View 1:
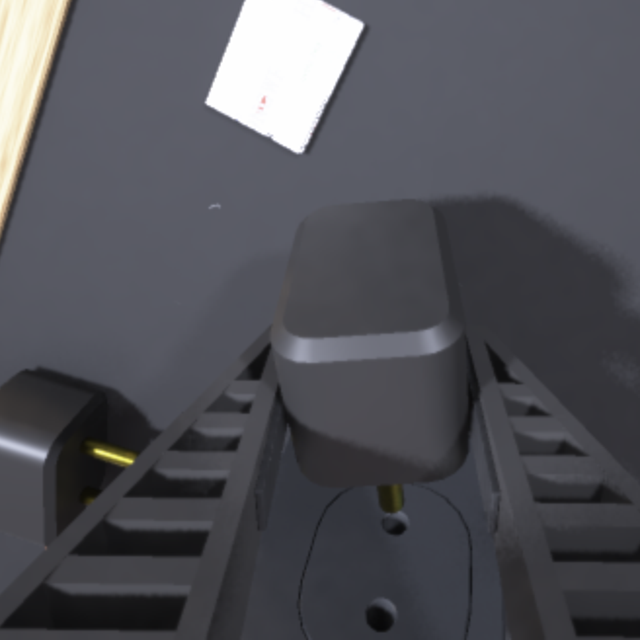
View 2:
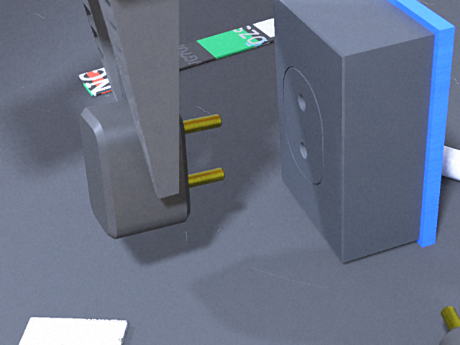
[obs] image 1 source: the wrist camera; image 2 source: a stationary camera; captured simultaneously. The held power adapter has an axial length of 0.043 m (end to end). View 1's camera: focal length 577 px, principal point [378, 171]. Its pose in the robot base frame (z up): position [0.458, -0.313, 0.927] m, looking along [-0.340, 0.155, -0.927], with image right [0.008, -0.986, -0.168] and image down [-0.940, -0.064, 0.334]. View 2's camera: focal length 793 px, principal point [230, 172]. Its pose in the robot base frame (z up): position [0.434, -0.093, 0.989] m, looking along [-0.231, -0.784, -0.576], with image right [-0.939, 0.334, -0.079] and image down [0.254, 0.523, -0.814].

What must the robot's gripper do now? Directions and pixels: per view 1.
Swing the held power adapter's back end 5° right and 5° away from the camera, pivoting on its leading end. Turn it 9° clockwise, as seen from its back end. Then slide it straight in.
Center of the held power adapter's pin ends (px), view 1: [390, 454]
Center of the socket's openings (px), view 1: [388, 565]
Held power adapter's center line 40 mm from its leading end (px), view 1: [369, 273]
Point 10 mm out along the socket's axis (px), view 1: [389, 528]
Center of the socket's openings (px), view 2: [302, 126]
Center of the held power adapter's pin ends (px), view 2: [221, 147]
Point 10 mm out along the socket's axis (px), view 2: [275, 133]
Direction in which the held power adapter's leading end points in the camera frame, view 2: [0.91, -0.21, 0.35]
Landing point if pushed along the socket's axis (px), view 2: [302, 126]
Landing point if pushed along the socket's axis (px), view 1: [388, 566]
